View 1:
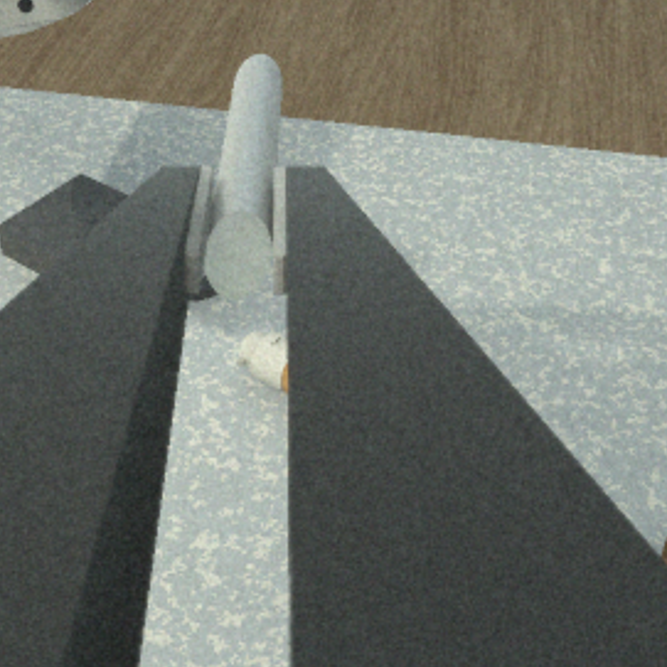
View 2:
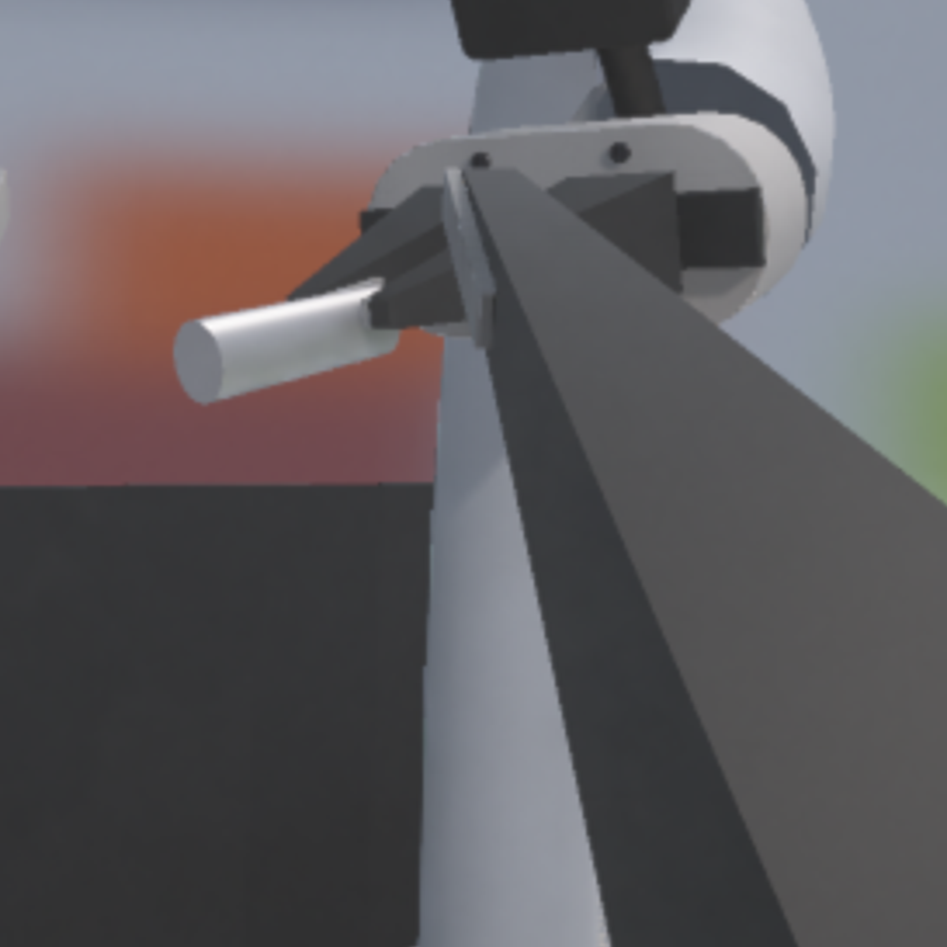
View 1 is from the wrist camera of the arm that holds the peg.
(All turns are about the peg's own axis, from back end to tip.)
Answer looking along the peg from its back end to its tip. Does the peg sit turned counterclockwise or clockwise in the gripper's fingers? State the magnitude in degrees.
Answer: 9.3° clockwise

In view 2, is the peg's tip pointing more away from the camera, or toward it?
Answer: Toward
